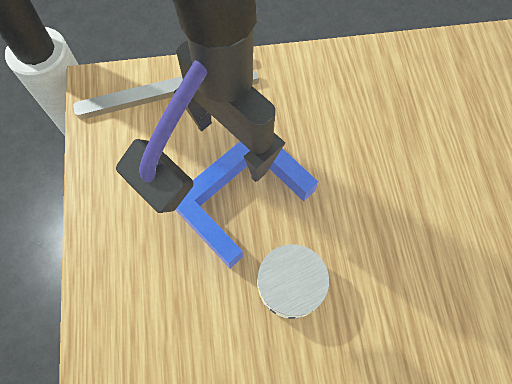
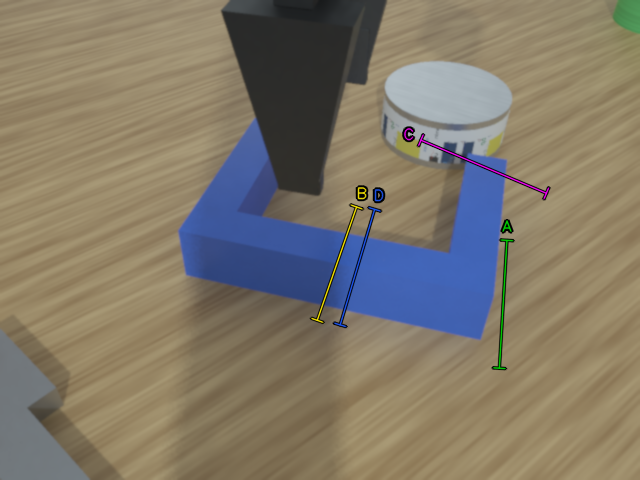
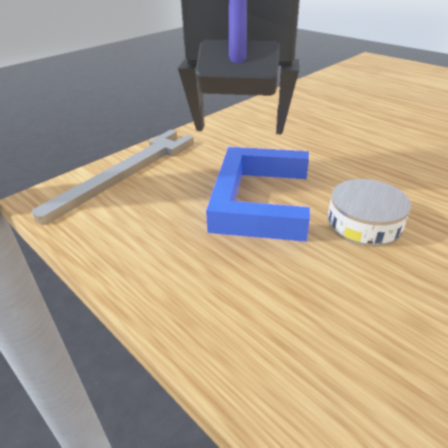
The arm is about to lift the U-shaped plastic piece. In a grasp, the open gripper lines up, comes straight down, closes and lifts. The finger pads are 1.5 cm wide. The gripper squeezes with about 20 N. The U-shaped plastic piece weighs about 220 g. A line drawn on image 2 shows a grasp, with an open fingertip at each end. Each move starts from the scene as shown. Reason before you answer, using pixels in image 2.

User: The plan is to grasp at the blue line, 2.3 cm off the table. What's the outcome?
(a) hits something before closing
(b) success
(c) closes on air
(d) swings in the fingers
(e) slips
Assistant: Open fingertips: [340, 324] and [374, 209]
Way in: clear.
The fingers overlap it by 0.9 cm from their tips.
Width at the pads: 2.2 cm
Once gripped, the pads press on it head-on.
Weight: about 220 g
Center of mass: [347, 231], 3.2 cm horizontally from the middle of where it's gripped
The pads can hold that.
Answer: b

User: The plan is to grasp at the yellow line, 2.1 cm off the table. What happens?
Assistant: Open fingertips: [317, 320] and [356, 206]
Way in: clear.
The fingers overlap it by 1.1 cm from their tips.
Width at the pads: 2.2 cm
Once gripped, the pads press on it head-on.
Weight: about 220 g
Center of mass: [347, 231], 3.0 cm horizontally from the middle of where it's gripped
The pads can hold that.
Answer: It's held firmly, and lifts cleanly.
